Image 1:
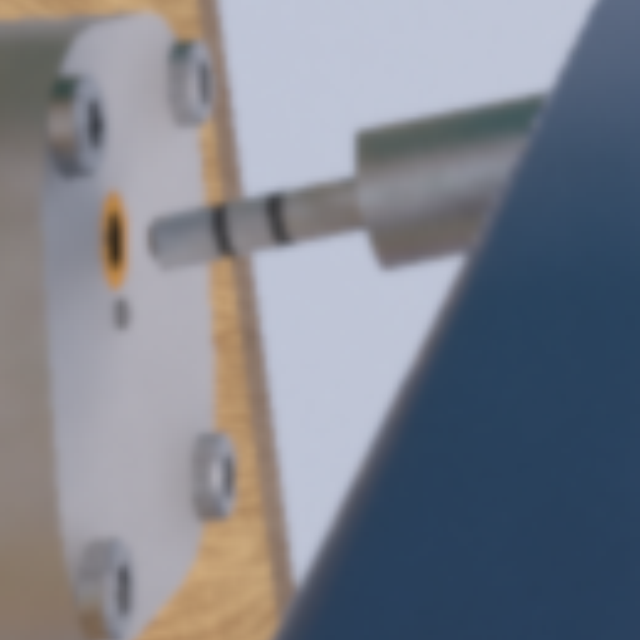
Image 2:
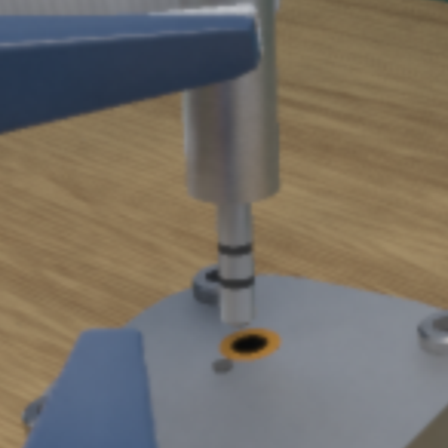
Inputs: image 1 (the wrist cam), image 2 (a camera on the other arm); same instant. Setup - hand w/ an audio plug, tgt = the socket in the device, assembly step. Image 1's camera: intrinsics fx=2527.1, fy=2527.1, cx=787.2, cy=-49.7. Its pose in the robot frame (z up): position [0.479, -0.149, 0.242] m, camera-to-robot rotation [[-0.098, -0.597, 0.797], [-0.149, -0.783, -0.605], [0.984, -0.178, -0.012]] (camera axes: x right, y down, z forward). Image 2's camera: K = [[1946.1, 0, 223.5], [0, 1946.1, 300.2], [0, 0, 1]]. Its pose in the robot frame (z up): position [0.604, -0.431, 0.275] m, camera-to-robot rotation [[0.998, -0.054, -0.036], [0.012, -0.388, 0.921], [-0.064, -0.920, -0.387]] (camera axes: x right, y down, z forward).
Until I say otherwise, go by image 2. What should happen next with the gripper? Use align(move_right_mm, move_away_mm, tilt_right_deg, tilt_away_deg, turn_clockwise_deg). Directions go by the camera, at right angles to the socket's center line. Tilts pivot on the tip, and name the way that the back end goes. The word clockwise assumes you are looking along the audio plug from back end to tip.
align(0.8, -0.2, -6, -6, 0)
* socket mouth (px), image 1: [114, 240]
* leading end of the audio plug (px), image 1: [153, 245]
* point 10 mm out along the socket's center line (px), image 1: [272, 232]
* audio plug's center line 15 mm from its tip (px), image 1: [388, 197]
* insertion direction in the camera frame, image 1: [-1.00, 0.05, 0.01]
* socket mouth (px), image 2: [249, 344]
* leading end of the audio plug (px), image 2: [238, 321]
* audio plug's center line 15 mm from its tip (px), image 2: [233, 179]
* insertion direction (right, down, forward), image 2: [0.14, 0.87, 0.48]
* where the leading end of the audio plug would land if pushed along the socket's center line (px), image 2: [241, 344]
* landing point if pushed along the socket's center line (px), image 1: [111, 247]
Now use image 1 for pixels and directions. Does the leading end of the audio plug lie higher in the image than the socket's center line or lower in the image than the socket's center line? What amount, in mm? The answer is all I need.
0.4 mm lower
